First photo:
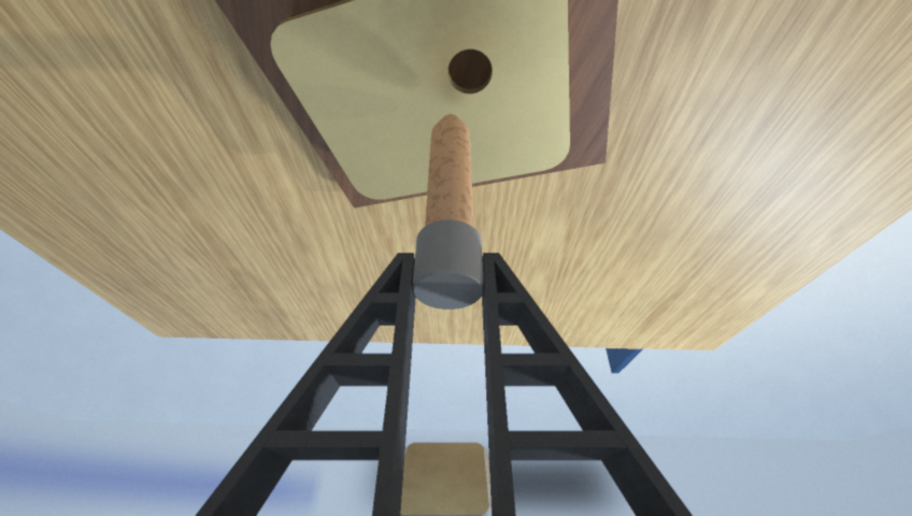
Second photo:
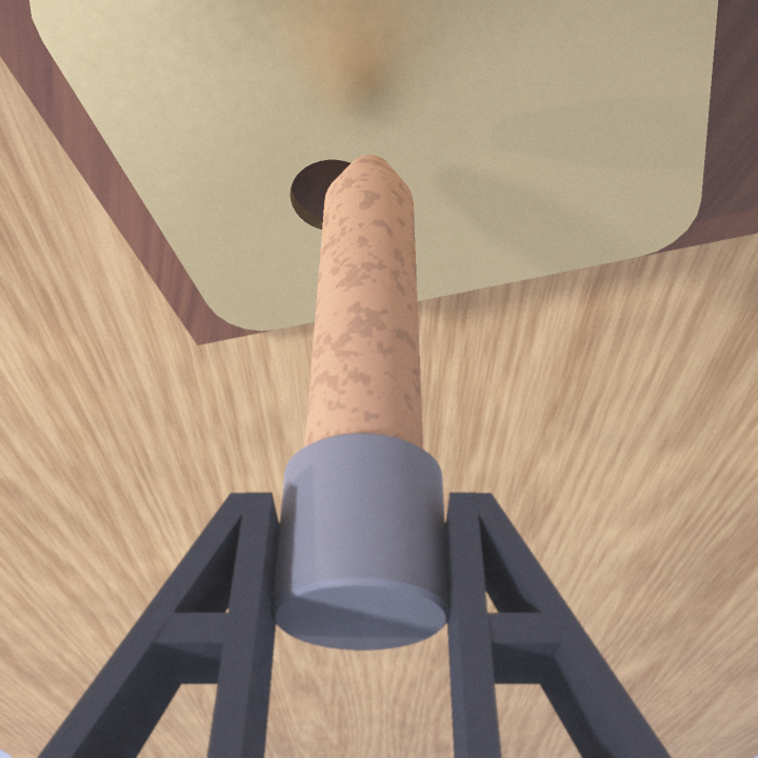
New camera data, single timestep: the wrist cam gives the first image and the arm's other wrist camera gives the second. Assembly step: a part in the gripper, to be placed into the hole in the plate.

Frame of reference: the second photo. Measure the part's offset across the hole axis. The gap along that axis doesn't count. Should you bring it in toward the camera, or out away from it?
Out away from it
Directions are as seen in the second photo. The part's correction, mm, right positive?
-6.5 mm
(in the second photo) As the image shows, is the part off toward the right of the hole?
Yes
